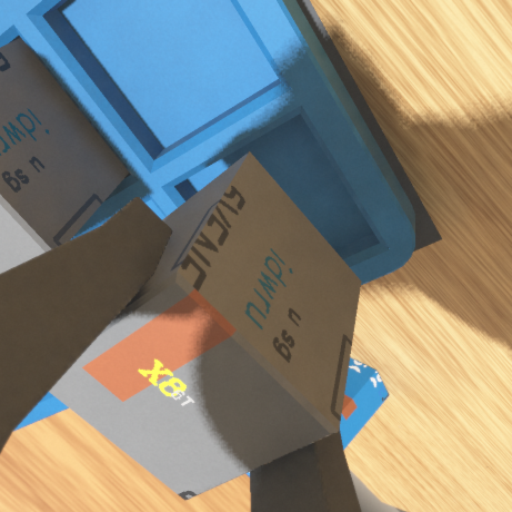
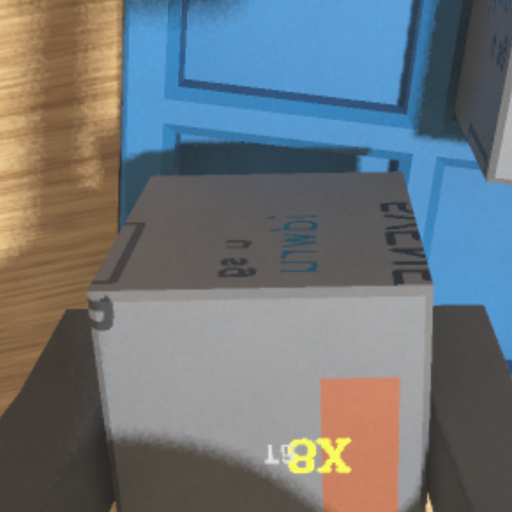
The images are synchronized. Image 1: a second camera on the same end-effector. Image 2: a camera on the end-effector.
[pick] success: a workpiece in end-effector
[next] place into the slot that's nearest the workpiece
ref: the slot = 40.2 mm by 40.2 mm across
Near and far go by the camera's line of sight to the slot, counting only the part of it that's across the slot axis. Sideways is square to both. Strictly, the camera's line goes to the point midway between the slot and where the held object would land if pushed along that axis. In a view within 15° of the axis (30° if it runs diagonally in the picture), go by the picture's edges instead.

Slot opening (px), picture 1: (276, 218)
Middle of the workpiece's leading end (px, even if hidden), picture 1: (246, 260)
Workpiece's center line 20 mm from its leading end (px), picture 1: (224, 309)
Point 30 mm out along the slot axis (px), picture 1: (251, 283)
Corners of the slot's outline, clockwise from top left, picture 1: (171, 189), (298, 116), (379, 246), (257, 300)
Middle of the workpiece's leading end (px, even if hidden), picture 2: (282, 288)
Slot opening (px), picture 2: (277, 256)
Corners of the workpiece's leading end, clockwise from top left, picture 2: (158, 180), (396, 175), (393, 385), (178, 389)
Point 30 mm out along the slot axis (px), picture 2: (265, 322)
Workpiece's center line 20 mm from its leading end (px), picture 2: (277, 339)
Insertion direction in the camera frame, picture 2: [0.01, -0.44, 0.90]
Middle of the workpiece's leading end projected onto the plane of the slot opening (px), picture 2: (288, 244)
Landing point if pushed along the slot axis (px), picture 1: (264, 216)
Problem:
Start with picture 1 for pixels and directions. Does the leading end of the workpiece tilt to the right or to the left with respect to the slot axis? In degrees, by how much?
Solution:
Right, 1.0 degrees
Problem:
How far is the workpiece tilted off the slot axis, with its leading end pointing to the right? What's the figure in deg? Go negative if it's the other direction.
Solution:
1.0
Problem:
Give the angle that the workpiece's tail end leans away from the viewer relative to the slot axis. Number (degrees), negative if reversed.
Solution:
-0.8
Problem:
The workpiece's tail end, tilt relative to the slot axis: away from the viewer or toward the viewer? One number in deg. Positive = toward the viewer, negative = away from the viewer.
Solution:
0.8
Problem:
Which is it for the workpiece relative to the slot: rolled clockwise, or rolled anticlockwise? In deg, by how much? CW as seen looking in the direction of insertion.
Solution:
Anticlockwise, 7.7 degrees
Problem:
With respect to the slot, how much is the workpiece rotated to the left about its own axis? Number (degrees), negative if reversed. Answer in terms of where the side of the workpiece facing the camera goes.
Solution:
7.7
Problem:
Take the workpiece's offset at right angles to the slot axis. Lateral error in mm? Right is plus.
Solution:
-3.1 mm
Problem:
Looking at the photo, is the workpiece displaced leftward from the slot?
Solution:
Yes
